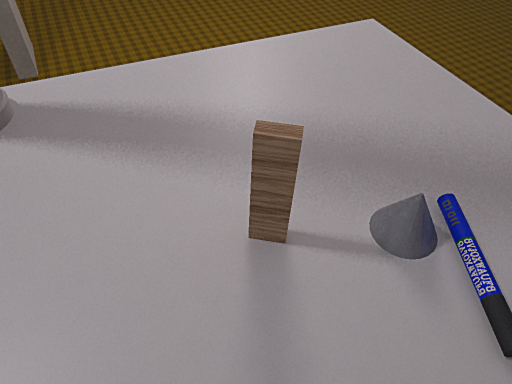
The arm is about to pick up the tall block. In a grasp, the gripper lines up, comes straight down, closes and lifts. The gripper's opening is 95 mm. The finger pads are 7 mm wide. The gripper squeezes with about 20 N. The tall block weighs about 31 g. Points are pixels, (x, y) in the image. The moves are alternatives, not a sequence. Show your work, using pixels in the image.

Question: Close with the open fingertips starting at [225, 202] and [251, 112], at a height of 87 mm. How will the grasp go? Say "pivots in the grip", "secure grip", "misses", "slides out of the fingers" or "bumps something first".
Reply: Way in: clear.
Between the pads: nothing. They close 6 mm to the side of it.
Answer: misses

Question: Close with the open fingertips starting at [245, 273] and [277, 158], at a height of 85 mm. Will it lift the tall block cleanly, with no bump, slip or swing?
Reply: Way in: a finger hits the tall block at [286, 127].
Answer: No
